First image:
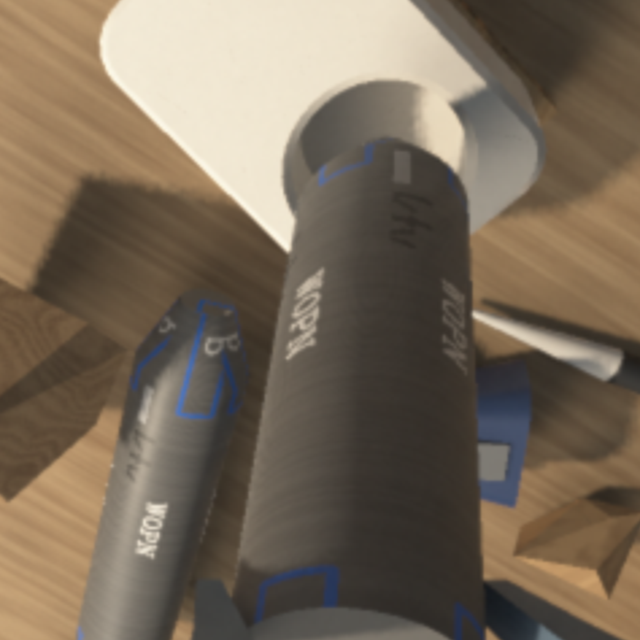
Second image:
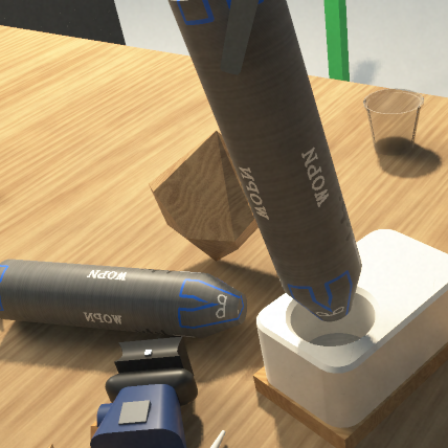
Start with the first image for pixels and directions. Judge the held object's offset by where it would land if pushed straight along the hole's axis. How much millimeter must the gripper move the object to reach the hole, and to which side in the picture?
1.2 mm to the left
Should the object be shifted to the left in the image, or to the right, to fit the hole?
It should be shifted to the left.
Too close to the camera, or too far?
Too close.
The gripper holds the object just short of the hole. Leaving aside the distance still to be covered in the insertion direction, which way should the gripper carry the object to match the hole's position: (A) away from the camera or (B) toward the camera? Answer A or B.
A
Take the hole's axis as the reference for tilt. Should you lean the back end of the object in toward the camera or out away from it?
toward
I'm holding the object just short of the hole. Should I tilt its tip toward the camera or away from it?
Away from the camera.
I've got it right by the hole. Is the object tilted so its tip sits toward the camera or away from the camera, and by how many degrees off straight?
Tip toward the camera, 11°
